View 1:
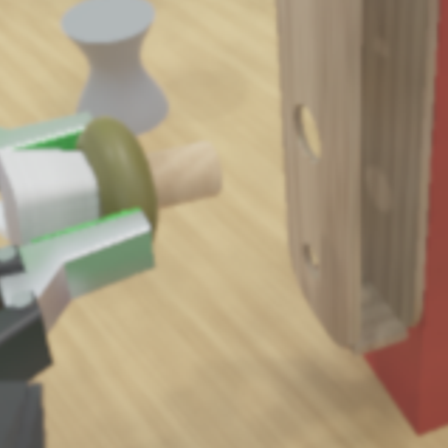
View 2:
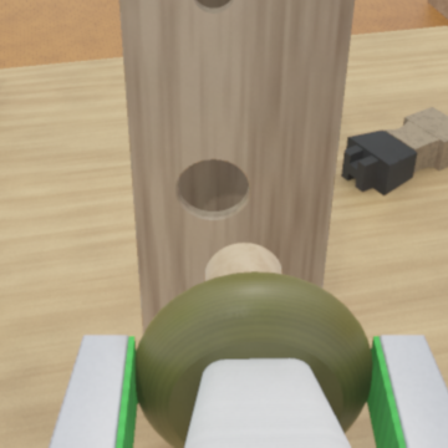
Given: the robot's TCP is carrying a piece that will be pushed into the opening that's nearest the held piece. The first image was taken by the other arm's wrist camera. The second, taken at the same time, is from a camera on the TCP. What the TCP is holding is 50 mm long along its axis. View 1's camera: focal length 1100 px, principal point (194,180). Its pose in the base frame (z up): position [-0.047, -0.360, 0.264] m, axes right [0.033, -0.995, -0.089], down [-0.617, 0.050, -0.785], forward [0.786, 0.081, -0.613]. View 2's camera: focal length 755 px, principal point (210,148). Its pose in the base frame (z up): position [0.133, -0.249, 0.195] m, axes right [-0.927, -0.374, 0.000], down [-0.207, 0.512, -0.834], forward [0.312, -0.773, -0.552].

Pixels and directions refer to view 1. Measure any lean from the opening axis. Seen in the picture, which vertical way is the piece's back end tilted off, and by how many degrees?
Up, 4°
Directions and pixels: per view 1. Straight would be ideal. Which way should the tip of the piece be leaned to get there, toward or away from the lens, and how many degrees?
Toward the lens, 4°
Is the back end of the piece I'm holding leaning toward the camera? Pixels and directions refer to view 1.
Yes.
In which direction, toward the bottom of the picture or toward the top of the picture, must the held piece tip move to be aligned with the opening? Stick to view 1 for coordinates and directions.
Up
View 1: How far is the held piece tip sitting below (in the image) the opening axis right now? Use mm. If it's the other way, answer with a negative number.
2
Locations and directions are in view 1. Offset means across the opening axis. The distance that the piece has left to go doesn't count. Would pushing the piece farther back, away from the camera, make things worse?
No
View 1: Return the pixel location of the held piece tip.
(212,168)
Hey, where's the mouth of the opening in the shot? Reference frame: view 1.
(306,133)
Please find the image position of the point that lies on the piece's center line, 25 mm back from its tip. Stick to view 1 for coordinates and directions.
(114,190)
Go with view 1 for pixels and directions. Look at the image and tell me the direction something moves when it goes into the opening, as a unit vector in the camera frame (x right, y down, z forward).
[0.94, -0.28, 0.22]
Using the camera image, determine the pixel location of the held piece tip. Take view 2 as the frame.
(243,273)
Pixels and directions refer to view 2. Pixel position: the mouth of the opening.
(213,190)
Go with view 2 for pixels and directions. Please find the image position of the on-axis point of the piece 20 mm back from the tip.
(250,352)
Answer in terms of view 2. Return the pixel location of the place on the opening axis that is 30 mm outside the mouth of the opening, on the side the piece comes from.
(213,291)
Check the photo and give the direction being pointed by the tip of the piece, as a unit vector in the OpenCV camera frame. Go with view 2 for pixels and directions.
[-0.02, -0.47, 0.88]
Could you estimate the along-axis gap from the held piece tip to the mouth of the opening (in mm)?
27
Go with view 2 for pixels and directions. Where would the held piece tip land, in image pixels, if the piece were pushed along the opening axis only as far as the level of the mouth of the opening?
(238,182)
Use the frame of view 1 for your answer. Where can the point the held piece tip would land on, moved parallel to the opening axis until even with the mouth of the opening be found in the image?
(315,138)
